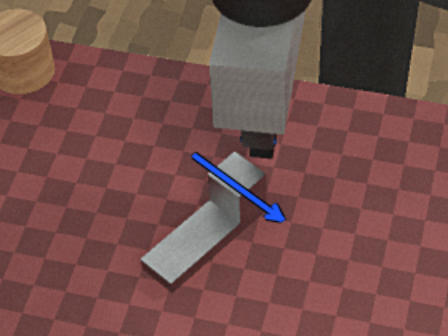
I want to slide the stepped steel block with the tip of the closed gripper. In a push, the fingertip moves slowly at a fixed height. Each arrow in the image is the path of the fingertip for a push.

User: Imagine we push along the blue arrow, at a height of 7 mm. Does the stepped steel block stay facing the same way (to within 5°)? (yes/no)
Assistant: no
